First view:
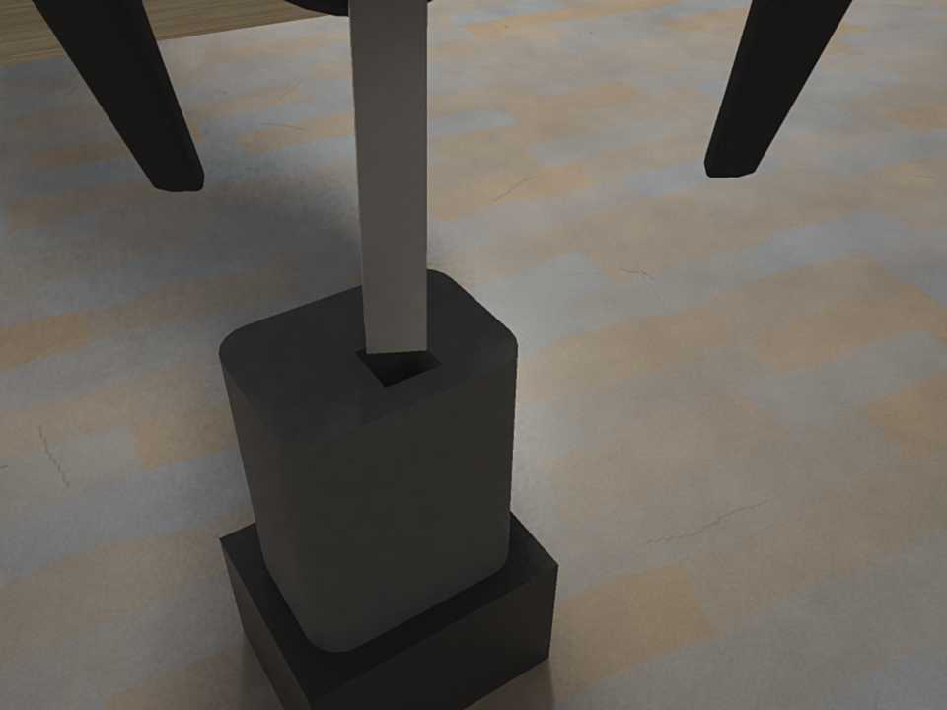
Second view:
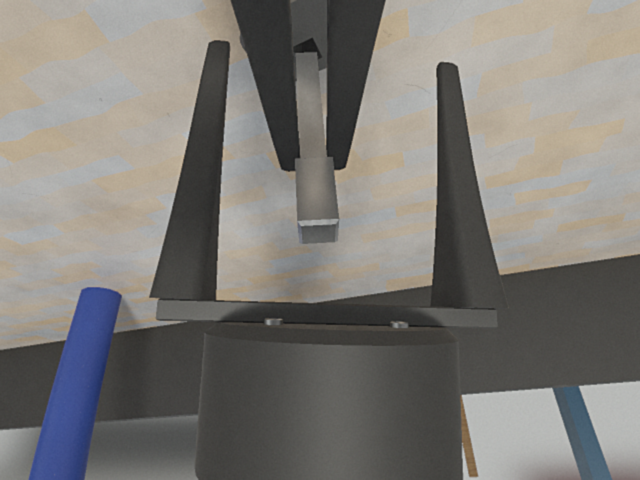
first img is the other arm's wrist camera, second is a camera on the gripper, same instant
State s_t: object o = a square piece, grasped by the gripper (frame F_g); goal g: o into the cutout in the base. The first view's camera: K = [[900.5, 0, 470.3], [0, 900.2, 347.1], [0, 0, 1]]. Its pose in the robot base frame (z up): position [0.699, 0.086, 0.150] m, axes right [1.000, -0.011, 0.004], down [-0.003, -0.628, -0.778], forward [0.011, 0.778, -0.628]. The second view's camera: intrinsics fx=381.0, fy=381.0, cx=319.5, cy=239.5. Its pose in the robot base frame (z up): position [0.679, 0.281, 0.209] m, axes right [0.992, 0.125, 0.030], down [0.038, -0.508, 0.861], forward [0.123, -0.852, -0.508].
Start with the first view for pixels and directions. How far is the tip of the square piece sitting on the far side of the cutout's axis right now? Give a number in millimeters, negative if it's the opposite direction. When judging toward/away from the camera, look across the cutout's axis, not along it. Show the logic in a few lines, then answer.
The first view: tip at x=394, y=334, cutout at x=398, y=358
The second view: tip at x=306, y=62, cutout at x=307, y=52
Let g be the gap along the axis, d the offset away from the first view's camera, and s the offset to the right in the first view
s ≈ -0.3 mm
In the first view it looks 3.4 mm out along the axis: 0.77 g + 0.64 d = 3.4
In the second view it looks 3.6 mm out along the axis: 0.55 g - 0.84 d + 0.02 s = 3.6
Solving: g = 5.2 mm, d = -0.9 mm
So: -0.9
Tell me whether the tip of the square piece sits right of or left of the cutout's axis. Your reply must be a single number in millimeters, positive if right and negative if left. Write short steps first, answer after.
Tip at x=394, y=334, cutout at x=398, y=358
Gap along the axis ≈ 5.2 mm
Pushed straight in, it lands at x=396, y=362
Its miss has a component of 2.1 px left
Scale that way ≈ 6.88 px/mm
Offset = 2.1 / 6.88 = 0.3 mm
So: -0.3
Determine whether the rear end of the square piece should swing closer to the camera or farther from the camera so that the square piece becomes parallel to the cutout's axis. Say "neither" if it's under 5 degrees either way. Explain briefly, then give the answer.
Tip at x=394, y=334
30 mm back along its center line: x=389, y=136
If it were straight, that would be at x=382, y=139
The difference has a component of 2.6 px farther from the camera
At about 3.67 px/mm, that's 2.6 / 3.67 = 0.7 mm
Its rear end leans asin(0.7 / 30) = 1° that way, so its tip points closer to the camera
So: neither
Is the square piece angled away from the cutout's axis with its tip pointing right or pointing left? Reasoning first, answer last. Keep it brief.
Tip at x=394, y=334
30 mm back along its center line: x=389, y=136
If it were straight, that would be at x=382, y=139
The difference has a component of 7.3 px right
At about 8.27 px/mm, that's 7.3 / 8.27 = 0.9 mm
Its rear end leans asin(0.9 / 30) = 2° that way, so its tip points left
So: left
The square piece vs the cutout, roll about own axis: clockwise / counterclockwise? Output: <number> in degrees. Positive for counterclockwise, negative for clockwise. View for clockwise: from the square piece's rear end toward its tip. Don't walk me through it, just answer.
-25
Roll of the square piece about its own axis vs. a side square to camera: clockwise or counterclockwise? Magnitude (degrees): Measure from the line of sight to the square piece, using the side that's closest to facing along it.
3 degrees counterclockwise
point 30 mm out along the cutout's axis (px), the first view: x=387, y=173
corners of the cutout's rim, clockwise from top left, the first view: x=354, y=352, x=410, y=330, x=442, y=364, x=385, y=387
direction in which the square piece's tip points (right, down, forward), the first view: [-0.03, 0.79, 0.61]
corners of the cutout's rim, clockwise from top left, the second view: x=291, y=47, x=312, y=37, x=322, y=57, x=302, y=66
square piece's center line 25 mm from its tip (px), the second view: x=309, y=103
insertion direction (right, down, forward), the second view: [-0.03, -0.86, 0.51]
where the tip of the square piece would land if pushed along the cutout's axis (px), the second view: x=306, y=54
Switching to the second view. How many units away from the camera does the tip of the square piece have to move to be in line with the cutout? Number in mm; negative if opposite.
-0.9
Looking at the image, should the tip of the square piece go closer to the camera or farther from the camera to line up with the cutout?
closer
